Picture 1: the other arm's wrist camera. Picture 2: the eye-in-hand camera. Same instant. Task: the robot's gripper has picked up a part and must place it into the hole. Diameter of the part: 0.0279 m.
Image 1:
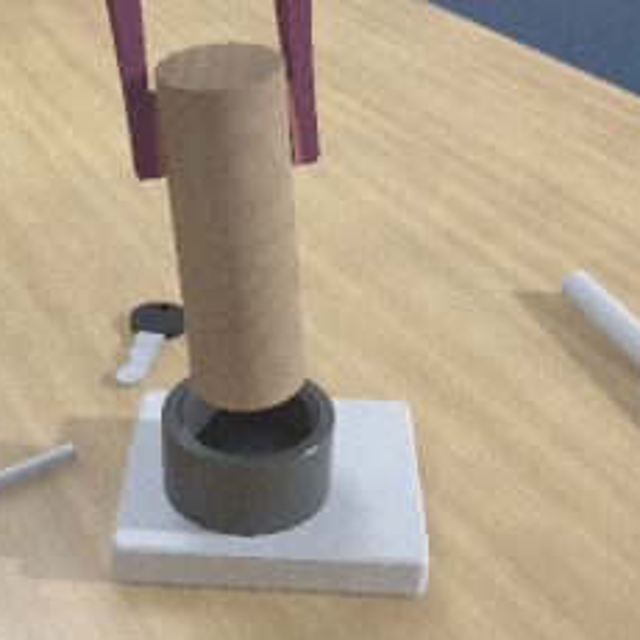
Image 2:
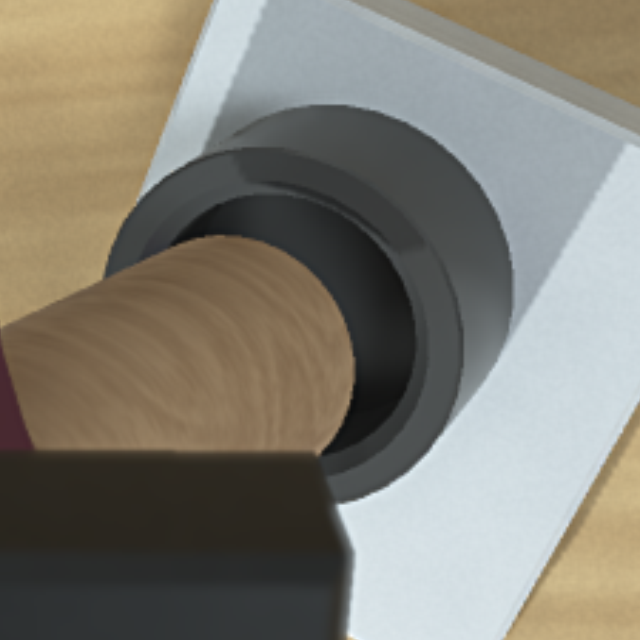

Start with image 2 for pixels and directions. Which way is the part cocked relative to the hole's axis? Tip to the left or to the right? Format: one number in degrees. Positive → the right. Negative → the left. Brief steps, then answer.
Tip at [229, 361]
30 mm back along its center line: [116, 433]
If it were straight, that would be at [113, 462]
The difference has a component of 1.3 px to the right
At about 9.68 px/mm, that's 1.3 / 9.68 = 0.1 mm
Its tail end leans asin(0.1 / 30) = 0° that way
Final answer: 0
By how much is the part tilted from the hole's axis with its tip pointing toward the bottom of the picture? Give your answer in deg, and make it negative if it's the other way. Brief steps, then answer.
Tip at [229, 361]
30 mm back along its center line: [116, 433]
If it were straight, that would be at [113, 462]
The difference has a component of 29.4 px toward the top of the picture
At about 9.4 px/mm, that's 29.4 / 9.4 = 3.1 mm
Its tail end leans asin(3.1 / 30) = 6° that way, so its tip points toward the bottom of the picture
Final answer: 6
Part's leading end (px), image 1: [248, 375]
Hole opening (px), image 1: [248, 410]
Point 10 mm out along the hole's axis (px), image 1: [249, 377]
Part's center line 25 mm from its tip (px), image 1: [240, 288]
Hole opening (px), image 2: [272, 334]
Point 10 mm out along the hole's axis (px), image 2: [240, 363]
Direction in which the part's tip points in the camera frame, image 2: [0.48, -0.26, 0.84]
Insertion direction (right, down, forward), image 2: [0.49, -0.35, 0.80]
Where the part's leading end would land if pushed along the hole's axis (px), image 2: [266, 329]
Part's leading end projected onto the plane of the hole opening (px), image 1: [247, 412]
